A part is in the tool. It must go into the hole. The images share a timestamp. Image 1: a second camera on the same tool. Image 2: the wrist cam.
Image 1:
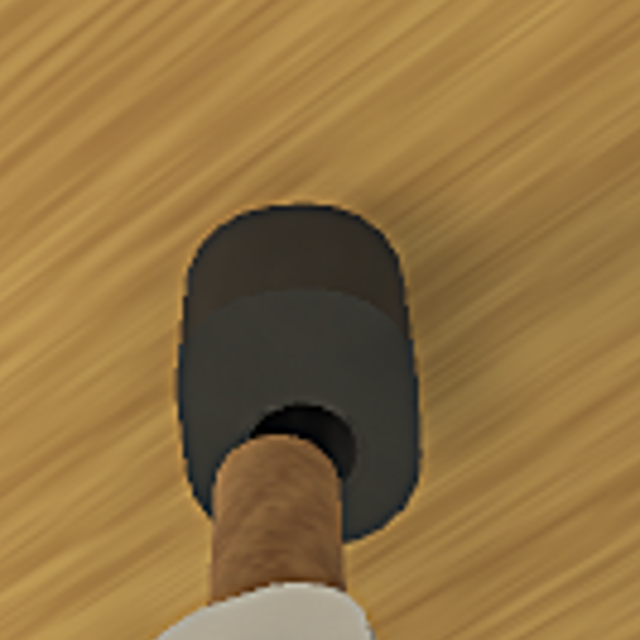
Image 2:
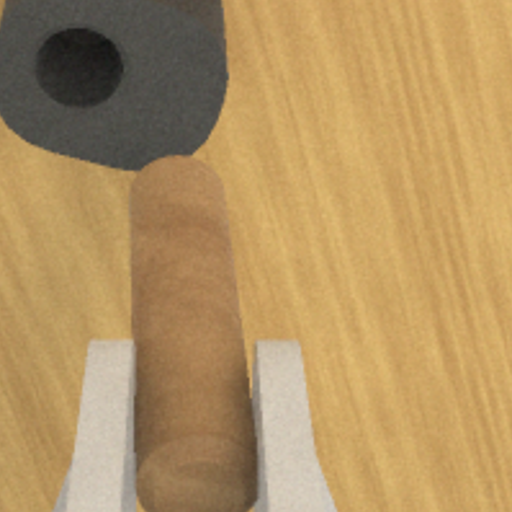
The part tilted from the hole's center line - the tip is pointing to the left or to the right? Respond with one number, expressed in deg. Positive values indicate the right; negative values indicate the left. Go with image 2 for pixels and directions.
-2

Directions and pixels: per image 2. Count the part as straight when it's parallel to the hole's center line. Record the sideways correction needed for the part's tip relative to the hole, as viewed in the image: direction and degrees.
Right, 2°

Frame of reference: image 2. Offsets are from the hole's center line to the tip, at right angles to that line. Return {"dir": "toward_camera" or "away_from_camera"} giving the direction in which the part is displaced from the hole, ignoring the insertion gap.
{"dir": "away_from_camera"}

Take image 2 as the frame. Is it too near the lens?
No

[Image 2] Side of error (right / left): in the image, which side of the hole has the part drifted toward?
Right

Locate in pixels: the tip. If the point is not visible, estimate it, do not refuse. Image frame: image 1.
[277, 481]

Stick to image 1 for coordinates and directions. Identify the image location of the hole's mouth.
[302, 457]

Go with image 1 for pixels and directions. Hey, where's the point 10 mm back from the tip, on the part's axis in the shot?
[277, 530]

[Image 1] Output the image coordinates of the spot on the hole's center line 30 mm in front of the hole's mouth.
[305, 600]

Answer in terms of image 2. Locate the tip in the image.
[176, 190]

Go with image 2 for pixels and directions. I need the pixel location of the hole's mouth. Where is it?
[78, 72]

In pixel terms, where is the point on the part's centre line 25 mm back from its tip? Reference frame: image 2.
[185, 303]

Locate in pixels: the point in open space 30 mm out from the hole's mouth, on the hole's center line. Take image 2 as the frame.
[65, 174]

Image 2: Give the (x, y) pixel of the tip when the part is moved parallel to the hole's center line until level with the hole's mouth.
[175, 88]

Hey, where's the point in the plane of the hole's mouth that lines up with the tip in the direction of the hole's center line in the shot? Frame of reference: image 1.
[277, 350]
